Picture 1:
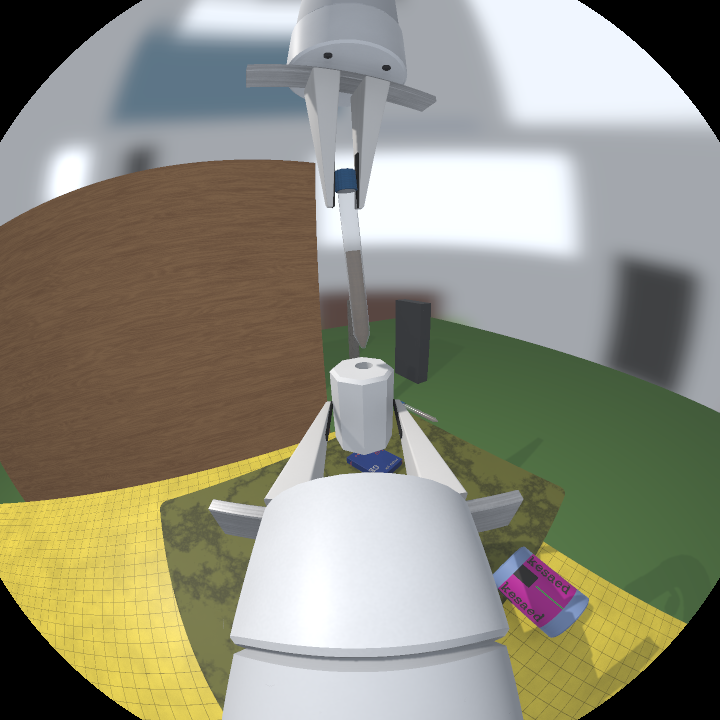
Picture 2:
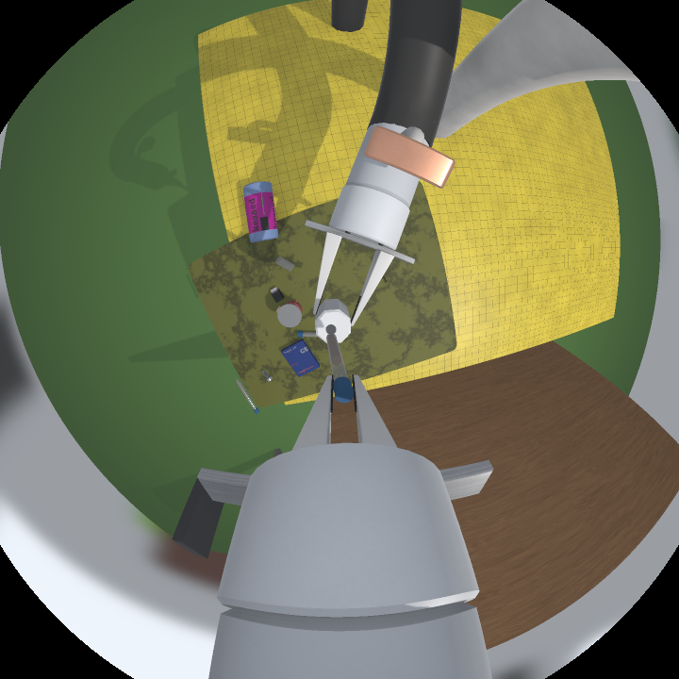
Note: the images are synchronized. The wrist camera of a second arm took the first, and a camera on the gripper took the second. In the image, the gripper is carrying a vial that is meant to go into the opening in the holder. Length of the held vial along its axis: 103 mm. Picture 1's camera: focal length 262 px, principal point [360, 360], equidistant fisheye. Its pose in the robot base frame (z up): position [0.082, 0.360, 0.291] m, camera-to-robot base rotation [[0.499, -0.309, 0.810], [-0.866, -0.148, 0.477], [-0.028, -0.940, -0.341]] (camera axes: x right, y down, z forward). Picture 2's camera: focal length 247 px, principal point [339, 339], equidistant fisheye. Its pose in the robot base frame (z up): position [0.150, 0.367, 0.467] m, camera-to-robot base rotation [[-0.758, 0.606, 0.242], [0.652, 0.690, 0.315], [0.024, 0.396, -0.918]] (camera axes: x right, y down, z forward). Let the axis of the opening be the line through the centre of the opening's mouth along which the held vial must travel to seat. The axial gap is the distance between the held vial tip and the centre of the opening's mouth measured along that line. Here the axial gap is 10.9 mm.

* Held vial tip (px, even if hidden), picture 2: [330, 334]
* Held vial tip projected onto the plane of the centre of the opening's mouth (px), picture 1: [363, 364]

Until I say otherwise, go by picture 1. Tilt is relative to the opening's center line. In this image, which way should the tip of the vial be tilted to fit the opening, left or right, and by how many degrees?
Left, 4 degrees

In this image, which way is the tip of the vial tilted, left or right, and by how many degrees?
Right, 4 degrees

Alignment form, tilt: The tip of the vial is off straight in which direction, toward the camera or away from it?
The tip is off straight by 2° away from the camera.

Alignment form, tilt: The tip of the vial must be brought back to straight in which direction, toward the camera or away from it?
The tip must be brought back 2° toward the camera.
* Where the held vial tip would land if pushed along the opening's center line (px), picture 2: [330, 330]
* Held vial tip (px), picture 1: [363, 347]
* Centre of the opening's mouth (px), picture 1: [363, 365]
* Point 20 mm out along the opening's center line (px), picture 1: [363, 333]

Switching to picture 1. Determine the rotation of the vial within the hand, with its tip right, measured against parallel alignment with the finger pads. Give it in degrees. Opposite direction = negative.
+6
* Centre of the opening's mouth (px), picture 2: [330, 329]
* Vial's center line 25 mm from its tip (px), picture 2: [332, 344]
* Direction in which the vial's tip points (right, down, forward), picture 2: [-0.11, -0.37, 0.92]
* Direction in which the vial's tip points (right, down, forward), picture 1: [0.10, 0.91, 0.39]
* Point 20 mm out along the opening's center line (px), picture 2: [331, 336]
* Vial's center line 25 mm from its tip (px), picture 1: [358, 306]

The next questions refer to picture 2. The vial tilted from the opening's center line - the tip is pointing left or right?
Left

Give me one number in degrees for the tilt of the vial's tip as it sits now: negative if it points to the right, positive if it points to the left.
+4°

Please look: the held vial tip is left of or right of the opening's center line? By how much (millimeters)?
0.4 mm left
